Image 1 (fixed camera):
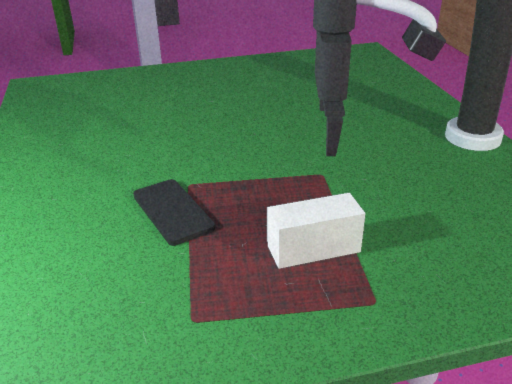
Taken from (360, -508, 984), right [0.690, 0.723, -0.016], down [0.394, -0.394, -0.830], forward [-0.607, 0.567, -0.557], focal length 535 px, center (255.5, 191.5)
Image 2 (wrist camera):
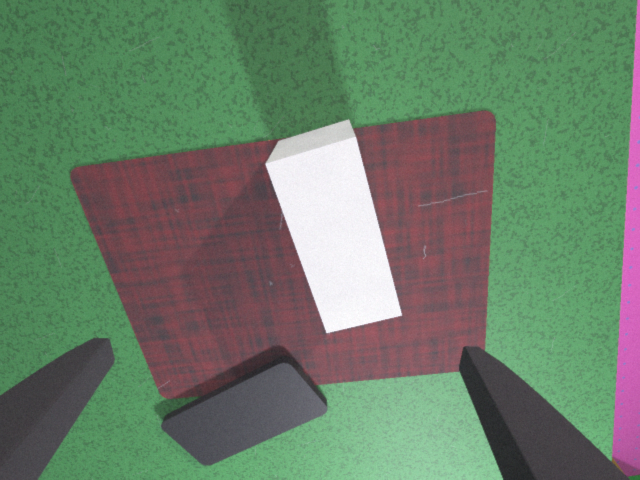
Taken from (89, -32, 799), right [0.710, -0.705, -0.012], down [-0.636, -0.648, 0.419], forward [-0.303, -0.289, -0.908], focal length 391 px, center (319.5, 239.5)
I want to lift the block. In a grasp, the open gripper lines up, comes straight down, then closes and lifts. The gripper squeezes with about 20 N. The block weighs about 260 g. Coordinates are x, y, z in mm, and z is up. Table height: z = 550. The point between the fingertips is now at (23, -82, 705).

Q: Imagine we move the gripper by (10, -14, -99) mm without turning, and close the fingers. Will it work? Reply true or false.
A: true

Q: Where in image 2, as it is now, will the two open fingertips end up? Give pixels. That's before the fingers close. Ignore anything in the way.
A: (234, 230) and (432, 234)
